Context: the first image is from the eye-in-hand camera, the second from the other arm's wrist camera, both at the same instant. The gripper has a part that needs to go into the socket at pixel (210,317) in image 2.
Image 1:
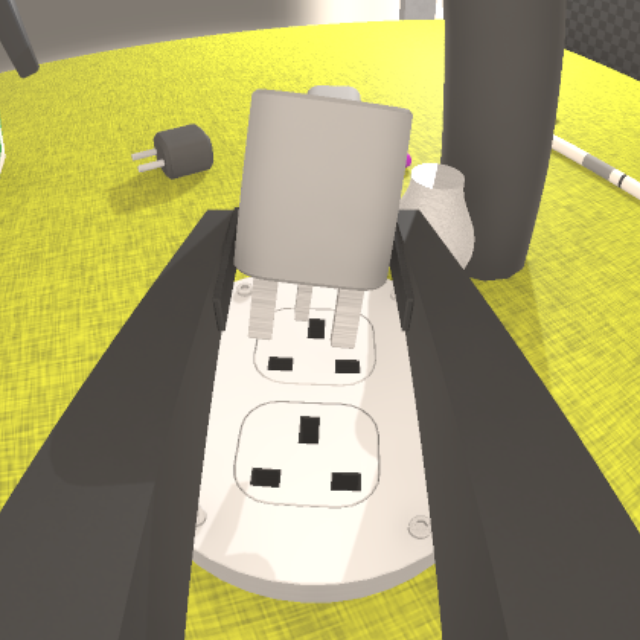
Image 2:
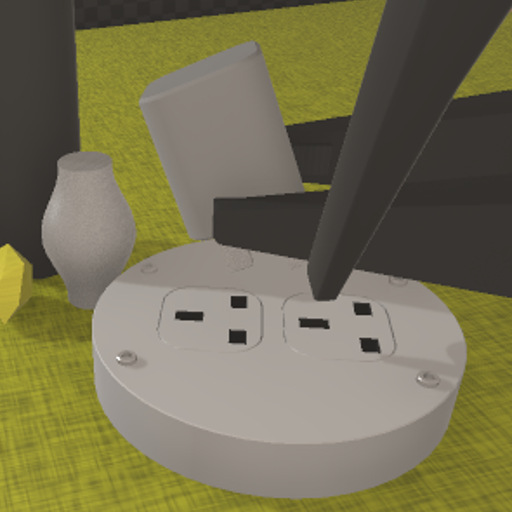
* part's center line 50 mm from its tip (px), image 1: (324, 150)
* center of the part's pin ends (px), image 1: (301, 326)
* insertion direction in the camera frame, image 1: [0.00, 0.84, 0.54]
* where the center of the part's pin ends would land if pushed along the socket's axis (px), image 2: (258, 325)

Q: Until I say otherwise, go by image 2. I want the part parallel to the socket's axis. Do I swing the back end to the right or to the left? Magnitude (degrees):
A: right, 22 deg

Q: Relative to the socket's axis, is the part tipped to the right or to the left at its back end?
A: left
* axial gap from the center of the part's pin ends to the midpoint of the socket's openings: 25.2 mm

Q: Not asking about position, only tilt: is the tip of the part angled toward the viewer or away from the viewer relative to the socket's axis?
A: toward
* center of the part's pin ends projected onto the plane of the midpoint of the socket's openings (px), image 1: (302, 380)

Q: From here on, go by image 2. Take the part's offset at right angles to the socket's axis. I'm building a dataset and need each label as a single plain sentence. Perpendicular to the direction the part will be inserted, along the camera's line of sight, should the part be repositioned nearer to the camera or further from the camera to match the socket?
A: It should be repositioned further from the camera.
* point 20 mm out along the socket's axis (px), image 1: (315, 301)
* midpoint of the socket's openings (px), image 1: (315, 344)
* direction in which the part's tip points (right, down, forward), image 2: [0.39, 0.85, 0.37]
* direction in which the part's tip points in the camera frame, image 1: [-0.13, 0.97, 0.19]
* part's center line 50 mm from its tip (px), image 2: (213, 112)
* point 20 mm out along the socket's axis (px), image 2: (213, 267)
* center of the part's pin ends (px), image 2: (264, 260)
